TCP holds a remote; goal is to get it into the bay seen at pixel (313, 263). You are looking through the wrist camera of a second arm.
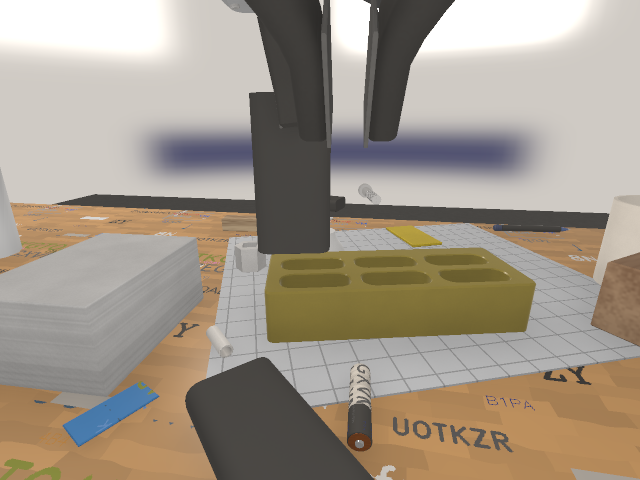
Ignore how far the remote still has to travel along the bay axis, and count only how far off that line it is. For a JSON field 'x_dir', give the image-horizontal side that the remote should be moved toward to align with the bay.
right
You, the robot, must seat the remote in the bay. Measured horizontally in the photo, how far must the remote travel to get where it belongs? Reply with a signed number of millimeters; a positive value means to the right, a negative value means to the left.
+12.4 mm
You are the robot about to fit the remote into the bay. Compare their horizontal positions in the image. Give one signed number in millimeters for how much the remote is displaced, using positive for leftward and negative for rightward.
+12.4 mm
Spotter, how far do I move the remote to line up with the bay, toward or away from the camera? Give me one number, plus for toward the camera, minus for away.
-31.9 mm
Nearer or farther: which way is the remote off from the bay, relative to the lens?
Nearer
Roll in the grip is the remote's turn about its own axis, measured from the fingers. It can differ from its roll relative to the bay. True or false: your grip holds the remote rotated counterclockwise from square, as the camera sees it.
False
